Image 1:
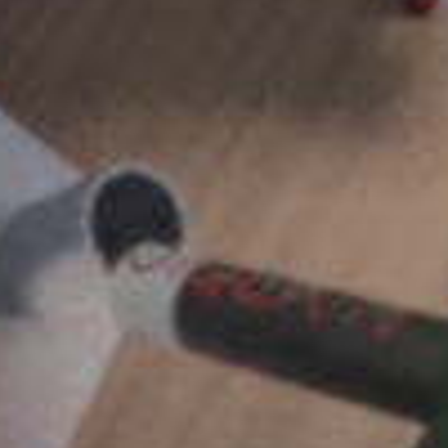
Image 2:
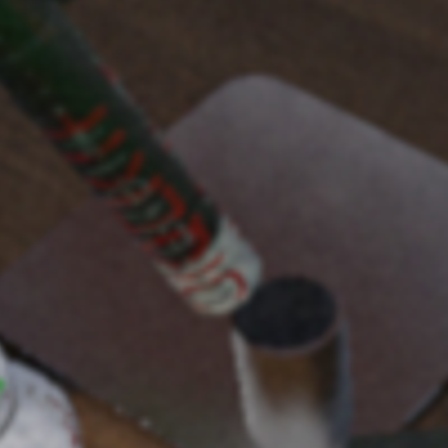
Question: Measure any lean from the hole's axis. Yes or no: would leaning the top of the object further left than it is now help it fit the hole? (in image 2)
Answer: no
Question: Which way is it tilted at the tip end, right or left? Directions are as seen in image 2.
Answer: right
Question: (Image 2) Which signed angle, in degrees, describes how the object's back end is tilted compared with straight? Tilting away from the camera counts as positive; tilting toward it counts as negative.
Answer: -4°
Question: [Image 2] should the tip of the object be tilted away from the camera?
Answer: no
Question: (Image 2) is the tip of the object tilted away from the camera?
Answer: yes
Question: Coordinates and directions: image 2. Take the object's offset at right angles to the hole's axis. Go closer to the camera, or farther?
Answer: Closer.
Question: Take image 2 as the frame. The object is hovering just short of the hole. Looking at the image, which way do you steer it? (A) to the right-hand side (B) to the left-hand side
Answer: A
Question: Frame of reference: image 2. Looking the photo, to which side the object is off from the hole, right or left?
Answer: Left
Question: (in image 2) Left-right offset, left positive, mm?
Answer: 9.2 mm
